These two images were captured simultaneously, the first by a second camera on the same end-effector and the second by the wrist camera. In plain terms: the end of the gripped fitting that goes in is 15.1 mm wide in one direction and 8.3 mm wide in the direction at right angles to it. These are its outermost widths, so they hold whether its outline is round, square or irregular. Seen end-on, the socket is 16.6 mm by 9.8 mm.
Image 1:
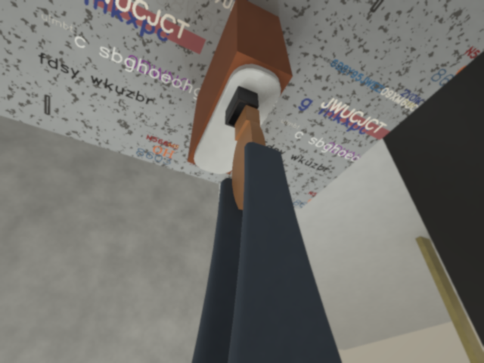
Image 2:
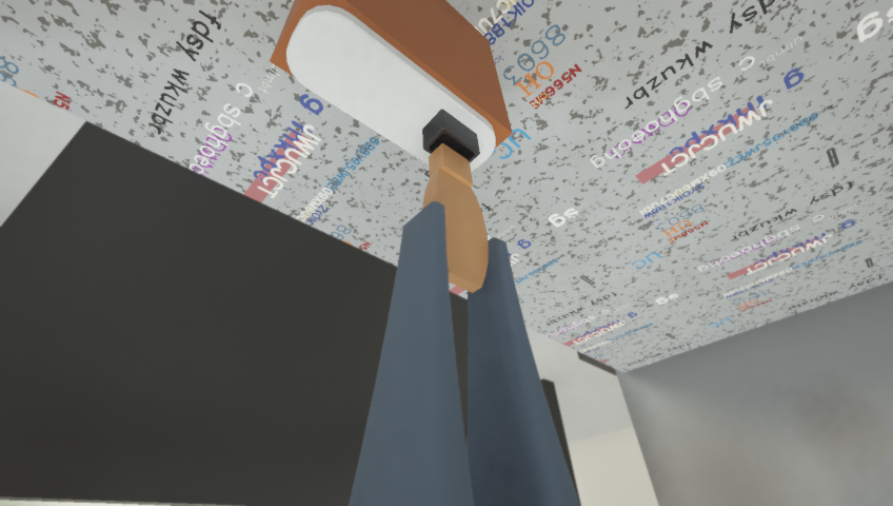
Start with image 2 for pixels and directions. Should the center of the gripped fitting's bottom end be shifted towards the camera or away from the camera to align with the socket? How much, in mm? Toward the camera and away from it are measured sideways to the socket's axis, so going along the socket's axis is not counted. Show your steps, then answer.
Image 2: tip at (449, 157), socket at (451, 151)
Image 1: tip at (246, 116), socket at (241, 115)
Let g be the gap along the axis, d the offset away from image 2's camera, and s the offset to the right in image 2
s ≈ -1.3 mm
In image 2 it looks 2.2 mm out along the axis: 0.62 g + 0.78 d + 0.01 s = 2.2
In image 1 it looks 0.3 mm out along the axis: 0.6 g - 0.28 d - 0.75 s = 0.3
Solving: g = 0.1 mm, d = 2.7 mm
=> Towards, 2.7 mm

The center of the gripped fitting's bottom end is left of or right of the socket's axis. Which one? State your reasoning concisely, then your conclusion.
Tip at (449, 157), socket at (451, 151)
Gap along the axis ≈ 0.2 mm
Pushed straight in, it lands at (449, 157)
Its miss has a component of 3.4 px left
Scale that way ≈ 2.56 px/mm
Offset = 3.4 / 2.56 = 1.3 mm
=> Left

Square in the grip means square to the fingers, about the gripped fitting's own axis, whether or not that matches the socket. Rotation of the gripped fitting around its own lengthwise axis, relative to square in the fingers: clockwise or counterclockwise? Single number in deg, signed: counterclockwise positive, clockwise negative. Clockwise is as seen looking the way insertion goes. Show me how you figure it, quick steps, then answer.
Across its tip, its midline runs from (443, 163) to (455, 151)
Square in the fingers, that would run from (443, 163) to (455, 151)
So it's rolled about 0°
=> 0

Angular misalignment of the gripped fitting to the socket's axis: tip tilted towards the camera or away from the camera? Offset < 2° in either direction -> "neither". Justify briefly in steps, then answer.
Tip at (449, 157)
50 mm back along its center line: (459, 259)
If it were straight, that would be at (459, 259)
The difference has a component of 0.1 px towards the camera
At about 1.88 px/mm, that's 0.1 / 1.88 = 0.1 mm
Its tail end leans asin(0.1 / 50) = 0° that way
=> neither
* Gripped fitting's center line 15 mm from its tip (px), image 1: (247, 133)
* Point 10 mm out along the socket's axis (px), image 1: (241, 127)
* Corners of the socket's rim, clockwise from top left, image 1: (239, 101), (255, 107), (243, 129), (227, 123)
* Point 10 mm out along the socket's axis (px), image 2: (453, 168)
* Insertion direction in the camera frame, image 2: [-0.06, -0.79, 0.61]
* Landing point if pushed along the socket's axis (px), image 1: (246, 116)
